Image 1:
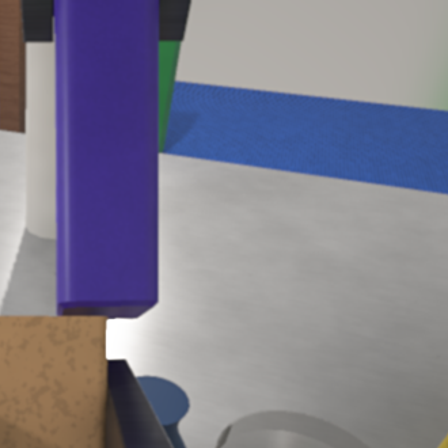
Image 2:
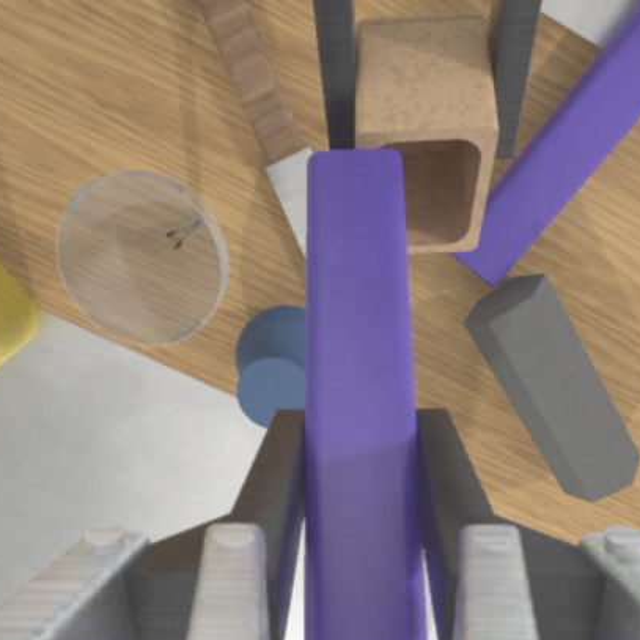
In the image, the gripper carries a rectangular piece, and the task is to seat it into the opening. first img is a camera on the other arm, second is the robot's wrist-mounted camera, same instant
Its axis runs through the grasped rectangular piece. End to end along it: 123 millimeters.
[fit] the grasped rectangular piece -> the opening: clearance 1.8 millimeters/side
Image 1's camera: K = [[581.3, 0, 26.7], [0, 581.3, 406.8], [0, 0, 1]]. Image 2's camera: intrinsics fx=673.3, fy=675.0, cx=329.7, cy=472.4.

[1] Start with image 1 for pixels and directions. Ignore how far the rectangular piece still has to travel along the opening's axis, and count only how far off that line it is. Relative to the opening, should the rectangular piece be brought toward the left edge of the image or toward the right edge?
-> It should be brought toward the left edge.
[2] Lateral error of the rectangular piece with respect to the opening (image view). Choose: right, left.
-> Right
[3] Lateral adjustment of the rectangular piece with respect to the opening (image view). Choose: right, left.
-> Left
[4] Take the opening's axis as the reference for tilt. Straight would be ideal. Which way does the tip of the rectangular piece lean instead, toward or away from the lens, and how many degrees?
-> Toward the lens, 2.2°
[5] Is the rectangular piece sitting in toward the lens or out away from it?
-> in
